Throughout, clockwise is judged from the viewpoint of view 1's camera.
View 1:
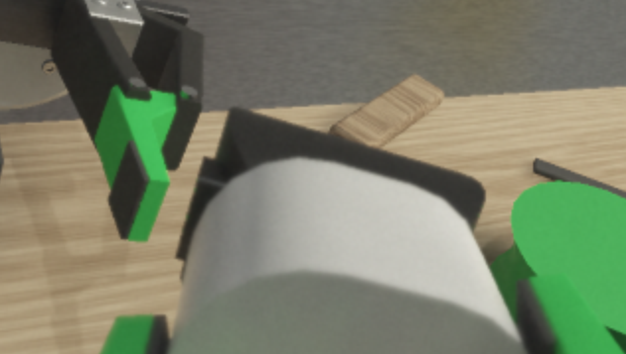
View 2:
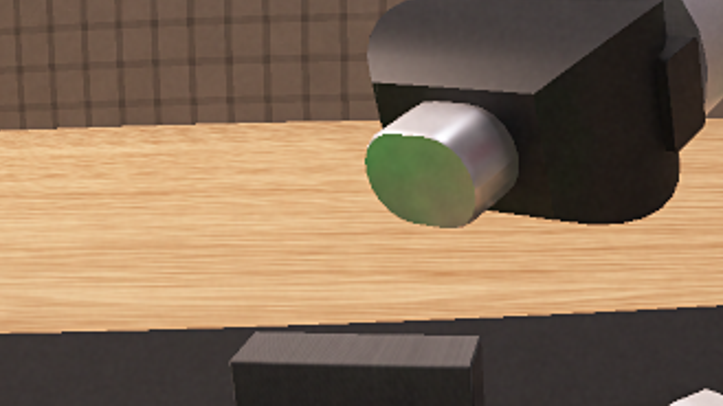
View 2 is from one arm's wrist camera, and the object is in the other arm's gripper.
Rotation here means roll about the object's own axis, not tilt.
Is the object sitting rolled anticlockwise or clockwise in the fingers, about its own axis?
clockwise
